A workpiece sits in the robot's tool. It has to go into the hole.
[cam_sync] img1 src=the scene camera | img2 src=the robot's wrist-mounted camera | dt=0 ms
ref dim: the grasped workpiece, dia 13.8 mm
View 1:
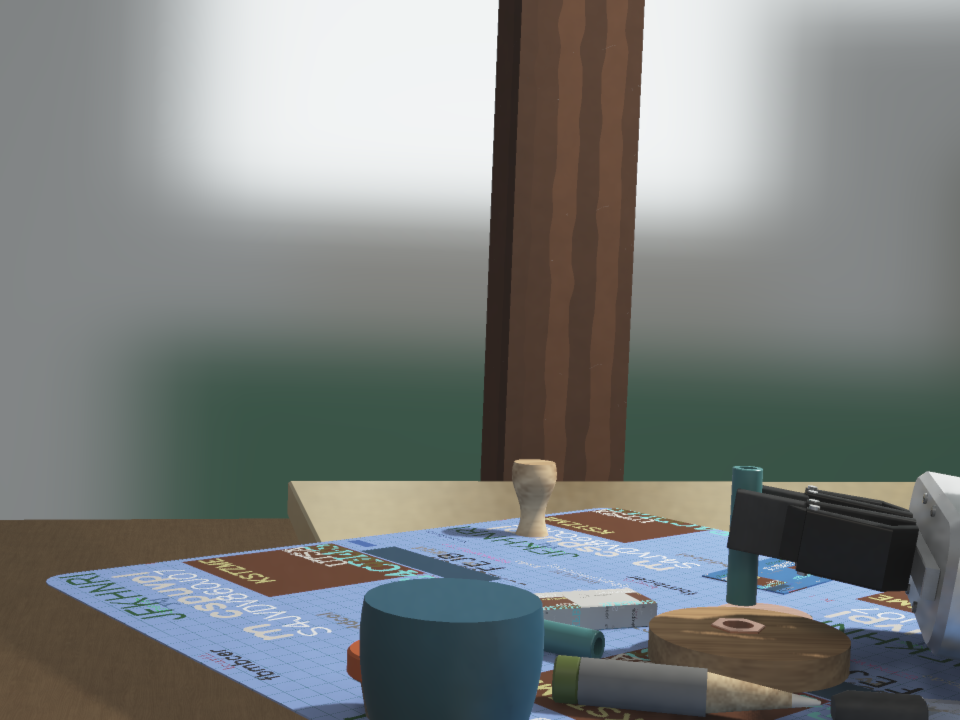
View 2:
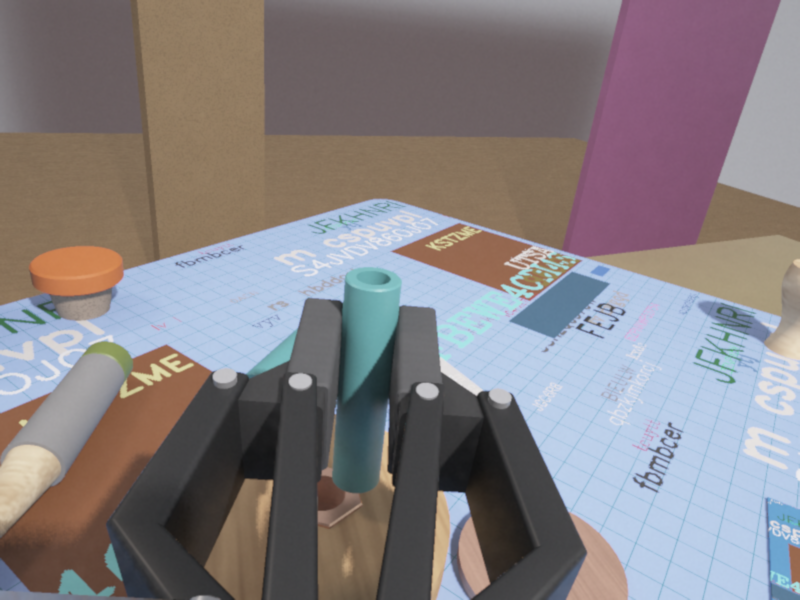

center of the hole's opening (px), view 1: [738, 624]
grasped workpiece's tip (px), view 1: [741, 602]
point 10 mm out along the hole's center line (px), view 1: [739, 602]
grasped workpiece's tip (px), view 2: [356, 475]
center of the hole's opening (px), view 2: [321, 492]
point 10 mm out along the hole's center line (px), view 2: [323, 466]
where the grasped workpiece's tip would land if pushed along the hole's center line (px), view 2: [354, 496]
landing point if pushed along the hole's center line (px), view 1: [740, 619]
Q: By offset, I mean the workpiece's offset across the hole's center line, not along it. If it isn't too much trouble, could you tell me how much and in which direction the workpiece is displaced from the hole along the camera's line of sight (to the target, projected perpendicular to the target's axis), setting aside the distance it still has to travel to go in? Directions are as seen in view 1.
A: 9.5 mm away from the camera
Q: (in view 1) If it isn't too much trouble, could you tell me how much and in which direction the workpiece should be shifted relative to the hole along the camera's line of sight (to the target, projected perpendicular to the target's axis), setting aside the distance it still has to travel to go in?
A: 9.5 mm toward the camera
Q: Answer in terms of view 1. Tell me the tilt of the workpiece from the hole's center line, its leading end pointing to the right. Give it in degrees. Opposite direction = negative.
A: 0
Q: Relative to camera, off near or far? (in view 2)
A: Near
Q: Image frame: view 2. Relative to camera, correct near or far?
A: Far
